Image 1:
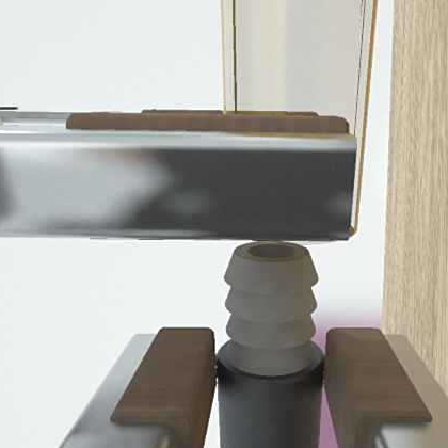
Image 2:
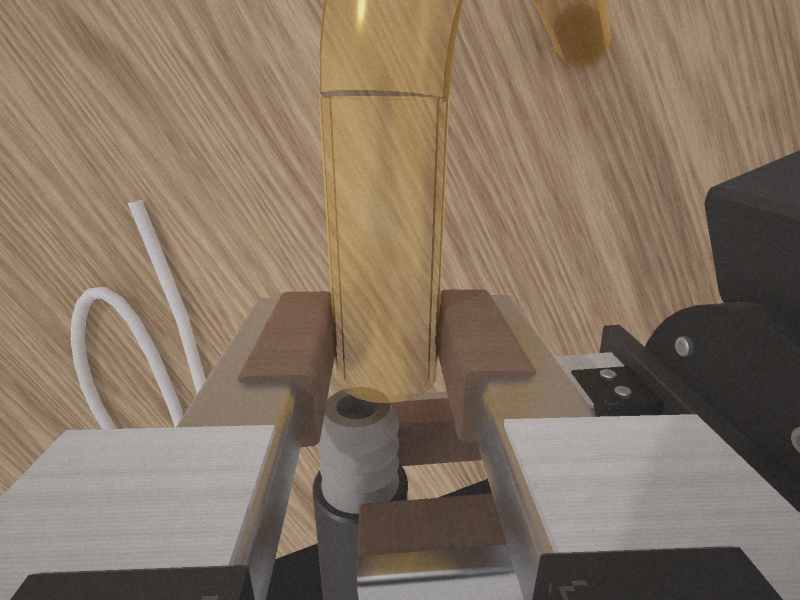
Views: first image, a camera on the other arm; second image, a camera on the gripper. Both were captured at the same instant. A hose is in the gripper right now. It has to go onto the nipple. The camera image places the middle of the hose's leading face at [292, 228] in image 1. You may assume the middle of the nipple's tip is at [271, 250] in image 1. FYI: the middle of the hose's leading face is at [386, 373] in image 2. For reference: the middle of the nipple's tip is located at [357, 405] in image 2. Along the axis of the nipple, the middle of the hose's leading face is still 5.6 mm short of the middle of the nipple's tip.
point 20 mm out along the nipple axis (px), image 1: [272, 129]
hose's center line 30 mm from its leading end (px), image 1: [298, 7]
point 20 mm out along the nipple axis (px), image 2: [353, 318]
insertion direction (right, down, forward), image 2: [0.00, 0.92, 0.40]
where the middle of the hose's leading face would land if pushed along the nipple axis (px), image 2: [386, 395]
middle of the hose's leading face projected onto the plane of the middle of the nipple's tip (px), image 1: [291, 261]

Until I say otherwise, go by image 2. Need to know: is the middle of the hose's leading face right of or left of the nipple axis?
right

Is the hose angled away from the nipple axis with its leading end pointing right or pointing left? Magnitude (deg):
0°

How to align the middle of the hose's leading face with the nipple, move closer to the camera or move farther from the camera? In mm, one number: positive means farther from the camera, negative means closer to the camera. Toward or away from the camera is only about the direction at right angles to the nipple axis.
-3

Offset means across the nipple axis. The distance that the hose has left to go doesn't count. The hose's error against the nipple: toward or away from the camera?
Away
